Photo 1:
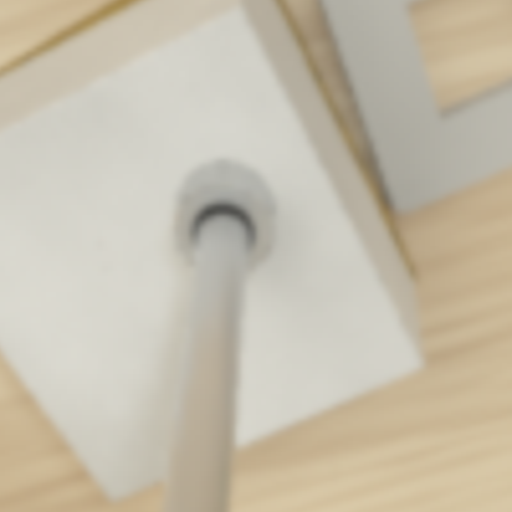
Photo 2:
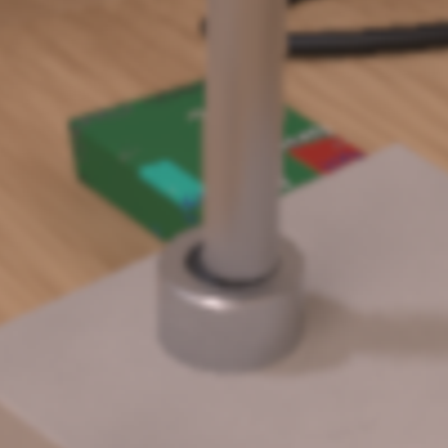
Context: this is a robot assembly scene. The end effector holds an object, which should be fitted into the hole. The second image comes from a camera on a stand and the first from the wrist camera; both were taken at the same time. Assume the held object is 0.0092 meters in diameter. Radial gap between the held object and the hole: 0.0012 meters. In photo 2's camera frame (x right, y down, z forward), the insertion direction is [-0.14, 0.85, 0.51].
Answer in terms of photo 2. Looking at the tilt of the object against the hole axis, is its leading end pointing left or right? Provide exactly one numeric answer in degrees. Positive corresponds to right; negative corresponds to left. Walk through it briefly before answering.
Leading end at (240, 259)
30 mm back along its center line: (245, 51)
If it were straight, that would be at (245, 51)
The difference has a component of 0.2 px right
At about 8.71 px/mm, that's 0.2 / 8.71 = 0.0 mm
Its tail end leans asin(0.0 / 30) = 0° that way
So: 0
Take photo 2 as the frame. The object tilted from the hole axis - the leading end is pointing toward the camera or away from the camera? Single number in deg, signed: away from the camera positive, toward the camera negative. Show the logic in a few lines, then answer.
Leading end at (240, 259)
30 mm back along its center line: (245, 51)
If it were straight, that would be at (245, 51)
The difference has a component of 0.2 px toward the camera
At about 4.38 px/mm, that's 0.2 / 4.38 = 0.0 mm
Its tail end leans asin(0.0 / 30) = 0° that way
So: 0
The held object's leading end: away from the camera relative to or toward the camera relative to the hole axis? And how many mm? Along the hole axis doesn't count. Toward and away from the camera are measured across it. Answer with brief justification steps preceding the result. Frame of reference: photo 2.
Photo 2: leading end at (240, 259), hole at (232, 261)
Photo 1: leading end at (223, 239), hole at (223, 233)
Let g be the gap along the axis, d the offset away from photo 2's camera, and s the offset to the right in photo 2
s ≈ 1.1 mm
In photo 2 it looks 0.3 mm out along the axis: 0.82 g + 0.58 d = 0.3
In photo 1 it looks 0.2 mm across the axis (right is positive): 0.99 d - 0.11 s = 0.2
Solving: g = 0.1 mm, d = 0.3 mm
So: Away, 0.3 mm
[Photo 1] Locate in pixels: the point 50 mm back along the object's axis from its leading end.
(208, 386)
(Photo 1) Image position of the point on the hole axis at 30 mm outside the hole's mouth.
(215, 315)
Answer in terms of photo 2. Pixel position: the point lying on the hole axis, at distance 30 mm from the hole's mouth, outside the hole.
(236, 53)
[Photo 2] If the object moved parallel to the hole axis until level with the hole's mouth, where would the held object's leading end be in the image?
(240, 260)
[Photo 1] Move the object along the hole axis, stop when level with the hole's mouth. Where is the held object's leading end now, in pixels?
(223, 239)
